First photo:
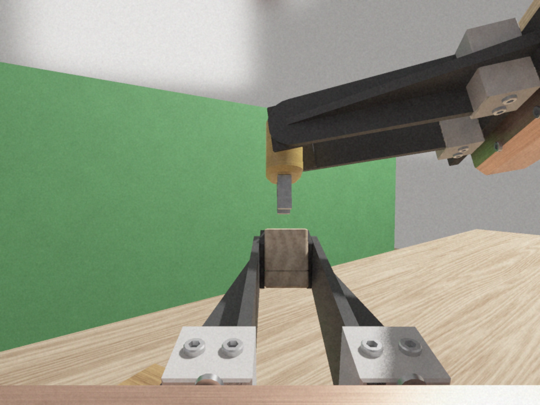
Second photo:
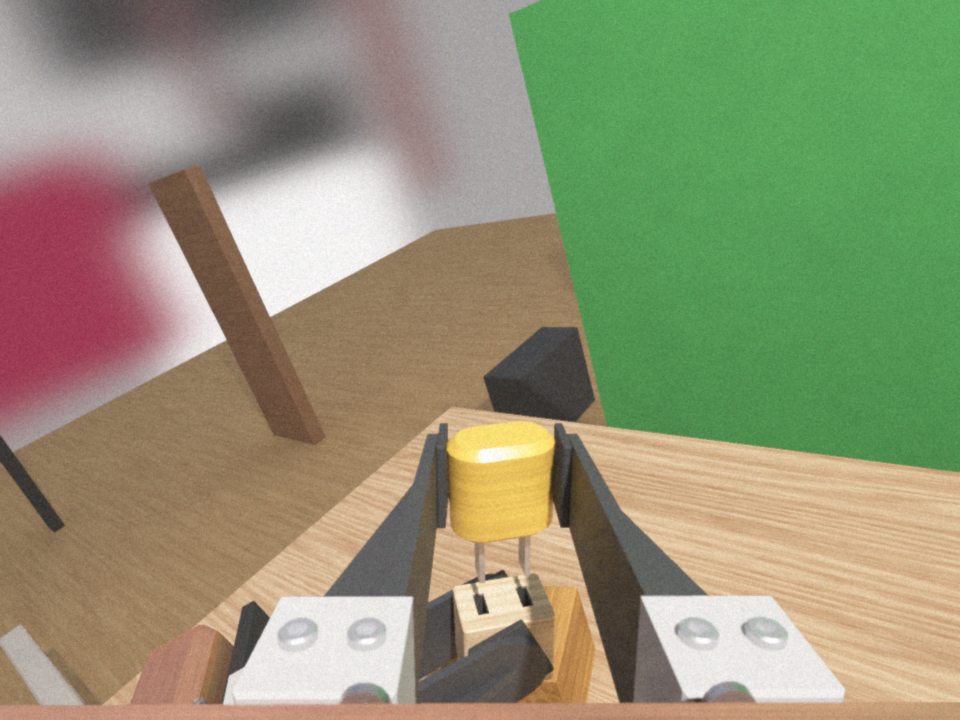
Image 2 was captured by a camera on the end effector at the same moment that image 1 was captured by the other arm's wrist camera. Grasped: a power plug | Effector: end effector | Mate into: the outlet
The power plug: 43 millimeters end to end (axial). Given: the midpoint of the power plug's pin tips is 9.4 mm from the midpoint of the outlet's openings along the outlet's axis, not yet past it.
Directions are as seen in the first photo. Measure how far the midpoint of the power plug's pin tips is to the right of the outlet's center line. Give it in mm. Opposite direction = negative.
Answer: -0.3

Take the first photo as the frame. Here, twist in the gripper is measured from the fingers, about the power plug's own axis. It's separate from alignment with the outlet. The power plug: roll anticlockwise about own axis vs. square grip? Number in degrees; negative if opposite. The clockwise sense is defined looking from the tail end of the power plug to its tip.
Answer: +12

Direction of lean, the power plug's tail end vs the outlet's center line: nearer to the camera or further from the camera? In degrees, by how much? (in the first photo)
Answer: 0°

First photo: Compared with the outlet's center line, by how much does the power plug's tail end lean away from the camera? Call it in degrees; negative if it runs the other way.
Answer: 0

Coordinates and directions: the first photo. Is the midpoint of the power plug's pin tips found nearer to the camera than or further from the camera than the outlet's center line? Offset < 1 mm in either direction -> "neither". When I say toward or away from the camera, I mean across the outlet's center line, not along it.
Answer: neither

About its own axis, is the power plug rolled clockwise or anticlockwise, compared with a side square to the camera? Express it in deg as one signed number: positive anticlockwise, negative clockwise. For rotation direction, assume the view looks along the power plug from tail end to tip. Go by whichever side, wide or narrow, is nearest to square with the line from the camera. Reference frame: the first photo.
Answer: +2

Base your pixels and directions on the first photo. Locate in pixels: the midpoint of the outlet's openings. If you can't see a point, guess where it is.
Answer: [284, 232]

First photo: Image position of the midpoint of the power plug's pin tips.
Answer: [284, 211]

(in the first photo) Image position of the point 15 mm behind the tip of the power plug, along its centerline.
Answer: [283, 180]

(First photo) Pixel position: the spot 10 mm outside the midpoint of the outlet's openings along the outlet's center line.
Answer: [284, 210]

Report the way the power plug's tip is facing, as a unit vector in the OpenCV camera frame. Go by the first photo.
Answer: [0.00, 0.98, -0.20]

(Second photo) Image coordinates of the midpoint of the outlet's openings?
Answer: [502, 600]

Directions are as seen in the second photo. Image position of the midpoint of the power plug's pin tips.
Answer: [502, 572]

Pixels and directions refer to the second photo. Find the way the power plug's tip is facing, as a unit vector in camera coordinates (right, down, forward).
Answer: [0.02, 0.93, 0.36]

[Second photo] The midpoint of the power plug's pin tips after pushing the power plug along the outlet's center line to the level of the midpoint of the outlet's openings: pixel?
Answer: [502, 599]

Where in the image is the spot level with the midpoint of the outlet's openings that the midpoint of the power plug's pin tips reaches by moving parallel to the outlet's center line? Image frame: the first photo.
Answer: [284, 232]
